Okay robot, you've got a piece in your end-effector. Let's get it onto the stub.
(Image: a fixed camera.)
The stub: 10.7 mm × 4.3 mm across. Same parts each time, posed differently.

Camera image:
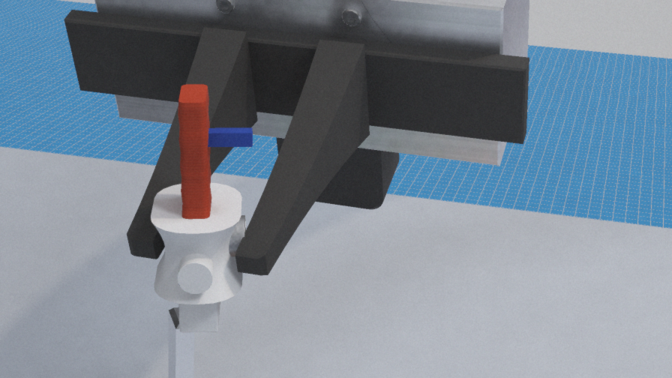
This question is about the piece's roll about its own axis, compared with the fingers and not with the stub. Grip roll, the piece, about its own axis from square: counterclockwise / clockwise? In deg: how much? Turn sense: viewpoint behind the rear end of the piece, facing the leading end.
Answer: 18.9 deg counterclockwise

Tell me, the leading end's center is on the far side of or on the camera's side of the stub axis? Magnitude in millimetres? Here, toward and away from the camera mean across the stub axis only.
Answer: 2.9 mm to the camera's side

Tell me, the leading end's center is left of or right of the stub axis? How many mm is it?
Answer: 4.5 mm right

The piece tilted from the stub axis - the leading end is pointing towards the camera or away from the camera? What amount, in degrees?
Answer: 4.1 deg away

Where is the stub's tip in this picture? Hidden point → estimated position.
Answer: [181, 314]

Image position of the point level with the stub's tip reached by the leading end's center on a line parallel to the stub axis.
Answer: [200, 319]

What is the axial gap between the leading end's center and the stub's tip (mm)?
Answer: 0.8

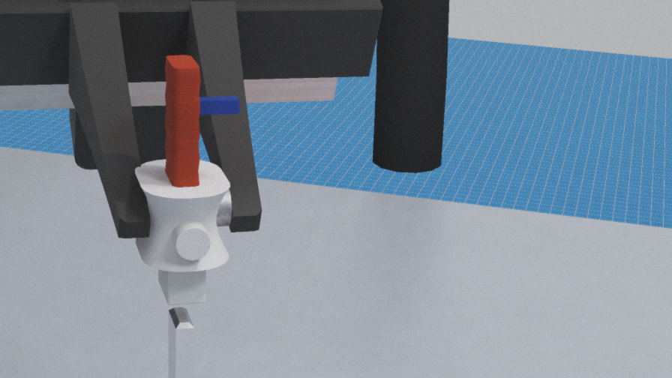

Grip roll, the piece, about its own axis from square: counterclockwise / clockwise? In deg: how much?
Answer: 0.2 deg counterclockwise

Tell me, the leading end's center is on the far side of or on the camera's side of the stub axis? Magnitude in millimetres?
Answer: 0.1 mm to the far side

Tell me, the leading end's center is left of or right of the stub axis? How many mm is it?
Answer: 0.0 mm

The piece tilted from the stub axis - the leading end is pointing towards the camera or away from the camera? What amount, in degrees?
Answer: 0.0 deg

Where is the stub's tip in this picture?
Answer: [181, 314]

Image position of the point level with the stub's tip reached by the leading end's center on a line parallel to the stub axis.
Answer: [181, 314]

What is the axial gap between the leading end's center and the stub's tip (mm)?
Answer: 5.9

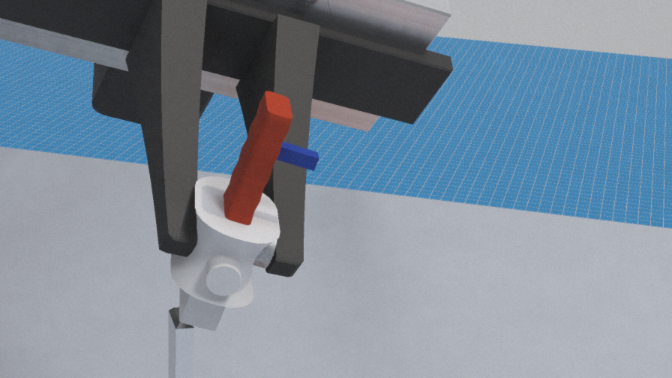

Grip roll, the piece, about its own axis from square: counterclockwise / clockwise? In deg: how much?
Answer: 8.9 deg clockwise

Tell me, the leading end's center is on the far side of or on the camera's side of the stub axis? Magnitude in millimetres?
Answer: 2.3 mm to the camera's side

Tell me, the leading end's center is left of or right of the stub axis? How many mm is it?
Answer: 3.7 mm right

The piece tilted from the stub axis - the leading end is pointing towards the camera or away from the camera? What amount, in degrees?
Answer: 8.0 deg away

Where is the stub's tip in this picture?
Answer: [181, 314]

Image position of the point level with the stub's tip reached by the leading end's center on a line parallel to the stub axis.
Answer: [197, 318]

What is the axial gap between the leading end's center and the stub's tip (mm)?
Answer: 2.4
